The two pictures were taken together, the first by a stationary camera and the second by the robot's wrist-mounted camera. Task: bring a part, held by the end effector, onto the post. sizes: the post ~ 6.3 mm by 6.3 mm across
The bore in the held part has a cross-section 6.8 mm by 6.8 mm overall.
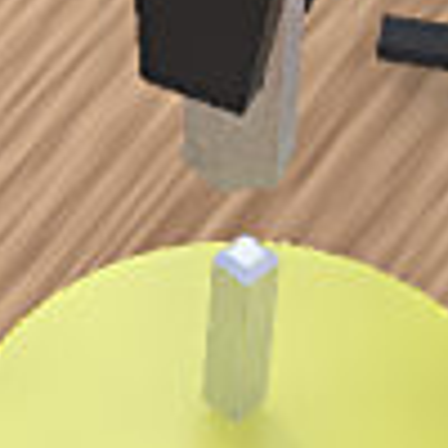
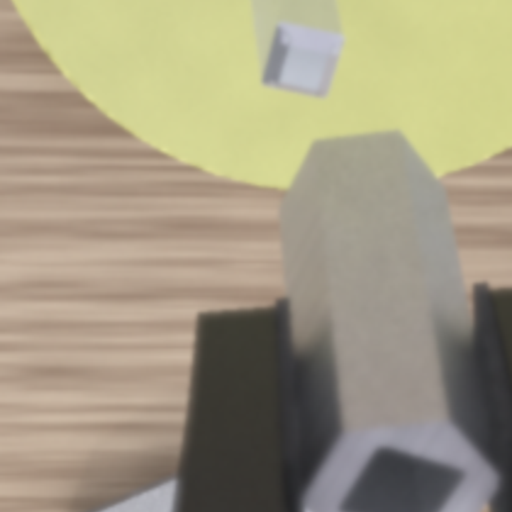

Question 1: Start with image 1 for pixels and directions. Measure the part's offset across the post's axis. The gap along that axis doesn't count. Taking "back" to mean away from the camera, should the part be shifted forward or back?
back

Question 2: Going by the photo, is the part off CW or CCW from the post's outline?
It's off 9° CW.

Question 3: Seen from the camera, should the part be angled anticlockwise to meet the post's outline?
Yes
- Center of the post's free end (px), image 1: [247, 252]
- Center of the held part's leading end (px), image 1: [238, 156]
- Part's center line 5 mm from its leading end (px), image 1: [240, 126]
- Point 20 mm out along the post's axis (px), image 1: [256, 145]
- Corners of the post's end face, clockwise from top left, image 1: [217, 252], [245, 229], [276, 252], [248, 274]
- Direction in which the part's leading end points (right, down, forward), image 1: [0.04, 0.65, 0.76]
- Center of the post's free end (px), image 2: [303, 68]
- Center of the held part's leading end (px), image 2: [361, 195]
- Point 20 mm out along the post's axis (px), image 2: [323, 185]
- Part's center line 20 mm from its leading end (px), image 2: [382, 349]
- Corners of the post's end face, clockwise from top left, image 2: [283, 35], [339, 47], [323, 99], [268, 88]
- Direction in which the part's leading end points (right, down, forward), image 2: [-0.03, -0.73, 0.68]
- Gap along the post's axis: 20.5 mm
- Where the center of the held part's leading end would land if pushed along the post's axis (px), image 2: [337, 75]
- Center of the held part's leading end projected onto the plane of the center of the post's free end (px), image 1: [229, 266]

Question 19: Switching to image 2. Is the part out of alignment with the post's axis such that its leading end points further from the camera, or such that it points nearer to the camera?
Nearer

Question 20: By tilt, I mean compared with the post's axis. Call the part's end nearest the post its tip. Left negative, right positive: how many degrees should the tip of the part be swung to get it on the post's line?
-2°

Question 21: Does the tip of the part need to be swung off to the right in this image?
No.
